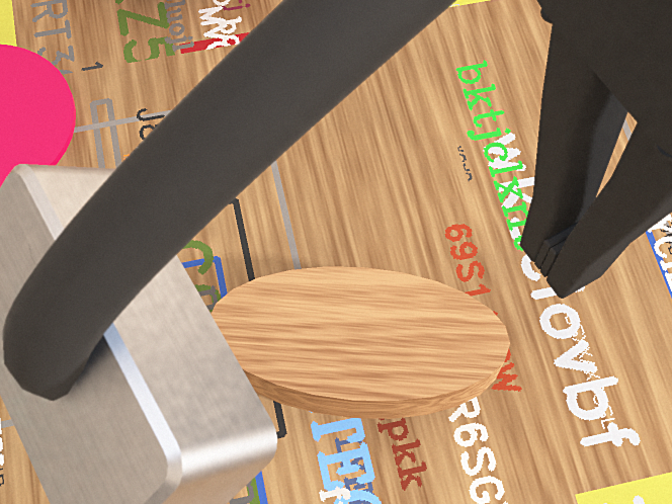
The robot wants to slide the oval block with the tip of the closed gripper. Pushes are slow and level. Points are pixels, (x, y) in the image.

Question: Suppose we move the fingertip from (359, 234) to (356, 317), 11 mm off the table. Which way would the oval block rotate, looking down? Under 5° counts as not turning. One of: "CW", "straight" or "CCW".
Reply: straight
